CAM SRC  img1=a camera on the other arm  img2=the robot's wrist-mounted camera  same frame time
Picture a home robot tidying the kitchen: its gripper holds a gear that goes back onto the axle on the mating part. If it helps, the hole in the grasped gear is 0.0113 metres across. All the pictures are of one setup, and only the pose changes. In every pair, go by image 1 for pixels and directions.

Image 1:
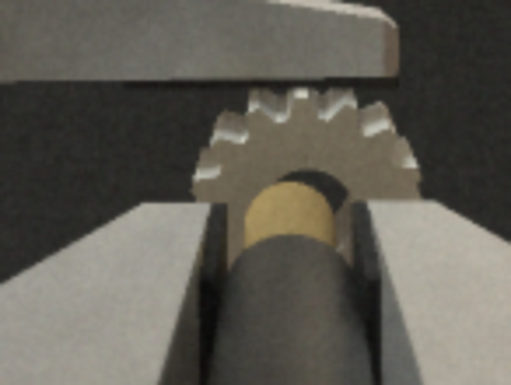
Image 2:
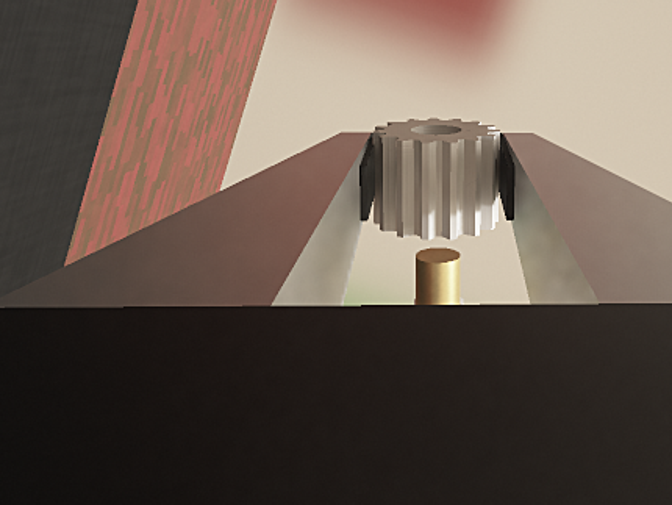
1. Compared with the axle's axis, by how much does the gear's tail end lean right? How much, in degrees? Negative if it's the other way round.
0
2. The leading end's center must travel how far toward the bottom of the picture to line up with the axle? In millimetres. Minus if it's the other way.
0
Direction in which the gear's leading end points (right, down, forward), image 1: [0.04, 0.21, -0.98]
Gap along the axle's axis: 8 mm

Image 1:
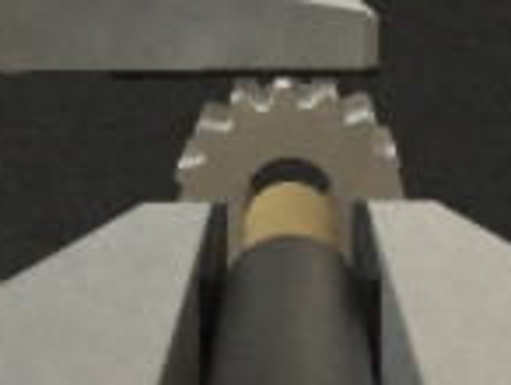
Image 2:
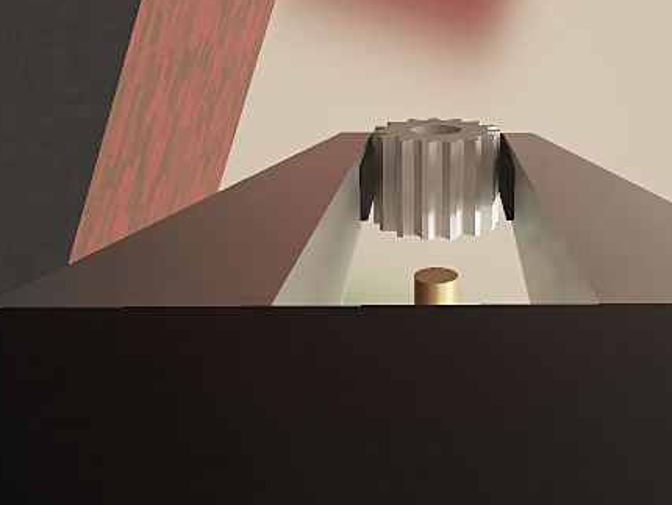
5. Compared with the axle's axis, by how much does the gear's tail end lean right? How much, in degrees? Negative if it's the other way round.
0
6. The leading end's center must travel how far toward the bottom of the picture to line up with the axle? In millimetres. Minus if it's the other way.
0
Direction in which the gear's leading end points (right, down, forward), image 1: [0.04, 0.21, -0.98]
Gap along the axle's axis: 13 mm

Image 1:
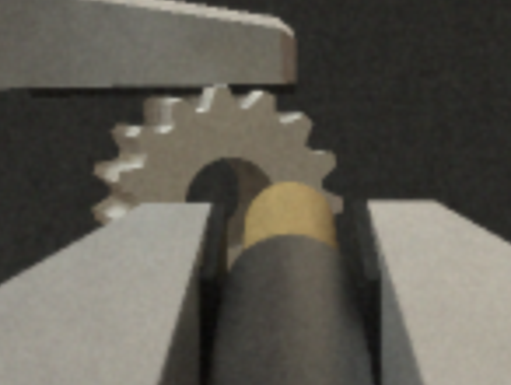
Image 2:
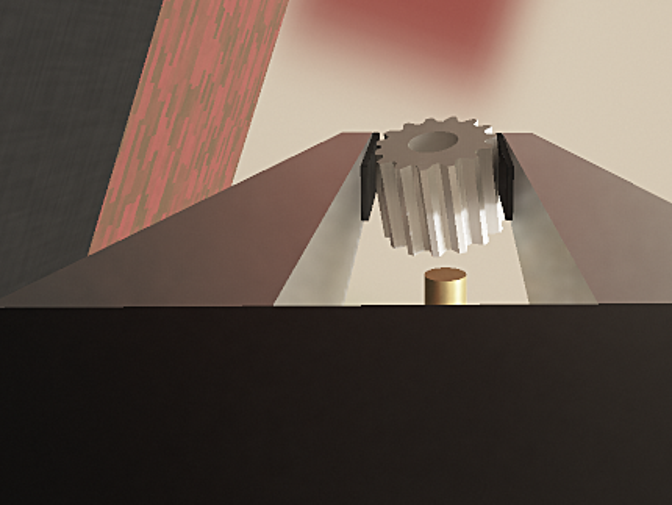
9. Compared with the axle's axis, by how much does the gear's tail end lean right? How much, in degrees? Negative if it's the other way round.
-14
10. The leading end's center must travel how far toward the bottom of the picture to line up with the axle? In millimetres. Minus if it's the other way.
0
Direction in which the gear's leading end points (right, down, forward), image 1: [0.28, 0.08, -0.96]
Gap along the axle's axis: 15 mm
